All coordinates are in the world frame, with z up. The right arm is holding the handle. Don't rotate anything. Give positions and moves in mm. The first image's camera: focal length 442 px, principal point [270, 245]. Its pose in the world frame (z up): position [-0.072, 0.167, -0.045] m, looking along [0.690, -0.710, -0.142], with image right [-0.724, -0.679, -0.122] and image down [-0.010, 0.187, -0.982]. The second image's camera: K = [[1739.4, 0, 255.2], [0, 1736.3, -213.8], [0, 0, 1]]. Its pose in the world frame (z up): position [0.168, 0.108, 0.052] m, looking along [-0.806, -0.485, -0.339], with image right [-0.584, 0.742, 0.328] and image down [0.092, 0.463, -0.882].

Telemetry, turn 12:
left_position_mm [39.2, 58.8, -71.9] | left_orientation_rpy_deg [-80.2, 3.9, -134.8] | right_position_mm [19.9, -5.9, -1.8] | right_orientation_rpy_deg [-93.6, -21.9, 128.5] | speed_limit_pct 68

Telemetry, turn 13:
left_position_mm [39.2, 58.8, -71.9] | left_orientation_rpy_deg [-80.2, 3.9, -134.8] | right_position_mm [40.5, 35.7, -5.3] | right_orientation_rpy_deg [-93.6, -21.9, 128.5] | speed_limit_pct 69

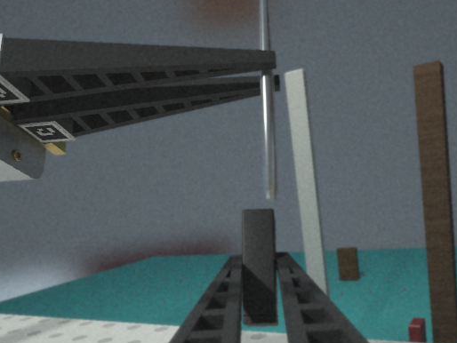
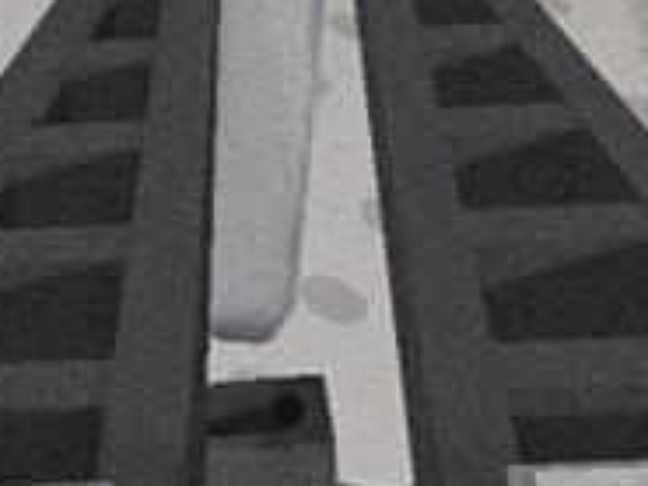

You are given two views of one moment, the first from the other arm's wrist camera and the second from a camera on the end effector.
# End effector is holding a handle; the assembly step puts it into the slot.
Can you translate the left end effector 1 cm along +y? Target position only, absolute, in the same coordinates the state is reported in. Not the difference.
[39.2, 68.8, -71.9]
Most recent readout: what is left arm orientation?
[-80.2, 3.9, -134.8]
